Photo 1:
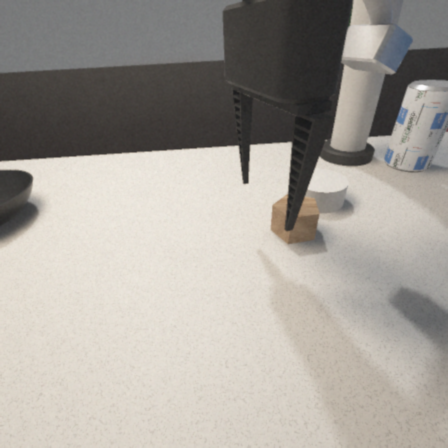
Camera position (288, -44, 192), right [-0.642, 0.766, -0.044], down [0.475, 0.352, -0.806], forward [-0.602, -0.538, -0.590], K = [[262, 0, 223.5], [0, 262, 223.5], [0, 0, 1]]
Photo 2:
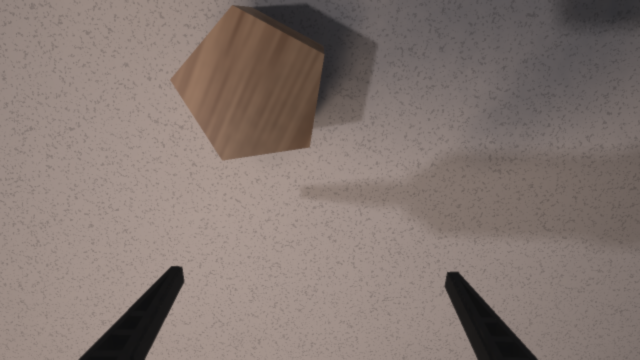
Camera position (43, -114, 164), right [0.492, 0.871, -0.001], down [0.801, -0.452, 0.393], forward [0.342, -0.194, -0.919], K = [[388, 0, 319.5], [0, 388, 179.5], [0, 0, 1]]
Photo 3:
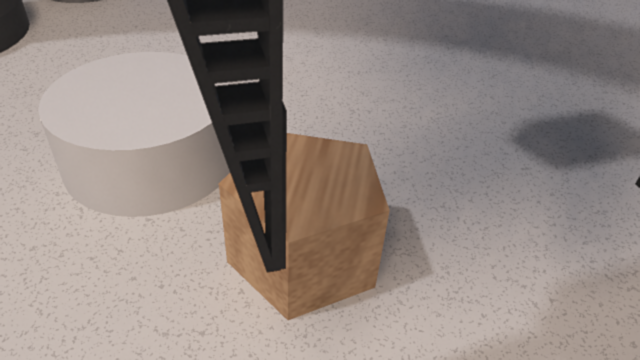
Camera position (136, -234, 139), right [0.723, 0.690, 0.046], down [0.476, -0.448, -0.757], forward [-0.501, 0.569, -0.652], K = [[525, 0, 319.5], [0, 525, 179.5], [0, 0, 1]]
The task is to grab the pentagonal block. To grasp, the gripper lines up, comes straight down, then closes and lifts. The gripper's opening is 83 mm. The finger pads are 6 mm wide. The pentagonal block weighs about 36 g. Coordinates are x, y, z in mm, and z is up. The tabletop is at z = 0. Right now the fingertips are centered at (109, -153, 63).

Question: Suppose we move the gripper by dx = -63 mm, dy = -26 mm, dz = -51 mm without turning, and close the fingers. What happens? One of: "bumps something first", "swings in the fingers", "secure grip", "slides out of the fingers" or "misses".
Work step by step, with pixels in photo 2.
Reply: Open fingertips: (75, 106) and (285, 111)
Their height above the table: 12 mm
Way in: a finger hits the pentagonal block at (282, 134).
Answer: bumps something first

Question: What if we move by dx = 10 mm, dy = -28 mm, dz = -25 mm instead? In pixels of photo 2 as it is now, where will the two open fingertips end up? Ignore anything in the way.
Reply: (163, 282) and (371, 286)

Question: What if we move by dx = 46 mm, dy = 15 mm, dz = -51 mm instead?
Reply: (304, 264) and (479, 268)

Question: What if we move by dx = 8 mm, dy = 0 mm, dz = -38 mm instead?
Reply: (224, 231) and (425, 235)

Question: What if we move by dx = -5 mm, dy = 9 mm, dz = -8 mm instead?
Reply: (204, 238) and (458, 243)

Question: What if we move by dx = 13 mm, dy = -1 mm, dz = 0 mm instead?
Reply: (204, 304) and (456, 309)

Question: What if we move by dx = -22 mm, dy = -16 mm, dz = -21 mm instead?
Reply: (129, 211) and (362, 216)

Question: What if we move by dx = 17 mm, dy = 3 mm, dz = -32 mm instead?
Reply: (241, 252) and (445, 256)
